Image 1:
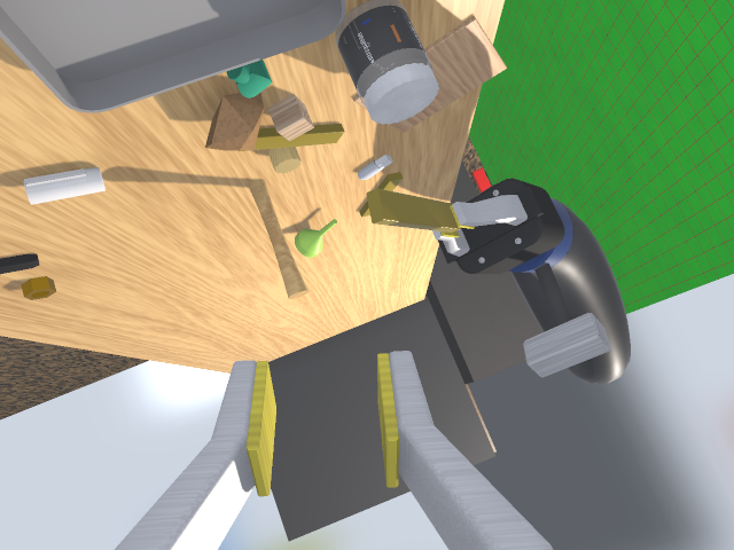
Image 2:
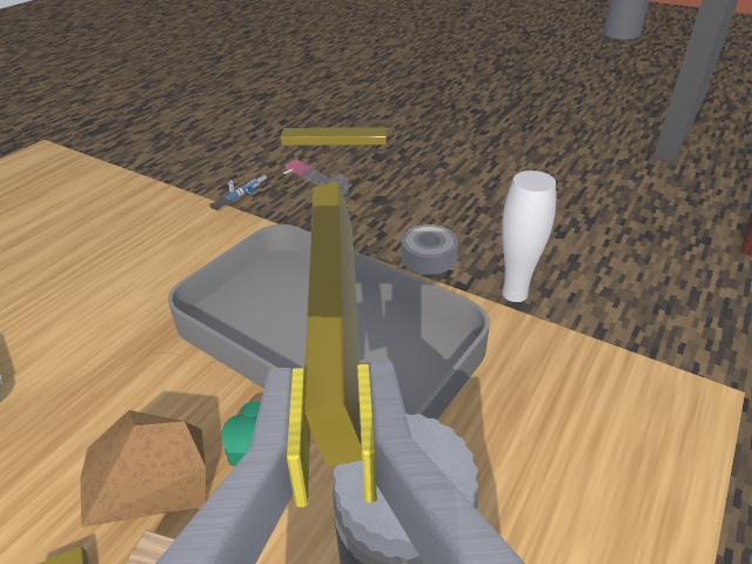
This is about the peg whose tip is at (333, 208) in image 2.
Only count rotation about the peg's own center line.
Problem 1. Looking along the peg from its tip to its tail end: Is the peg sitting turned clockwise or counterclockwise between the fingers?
clockwise
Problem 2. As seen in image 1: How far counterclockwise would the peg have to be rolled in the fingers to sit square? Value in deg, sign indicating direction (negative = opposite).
12
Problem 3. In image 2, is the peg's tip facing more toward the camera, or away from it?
away
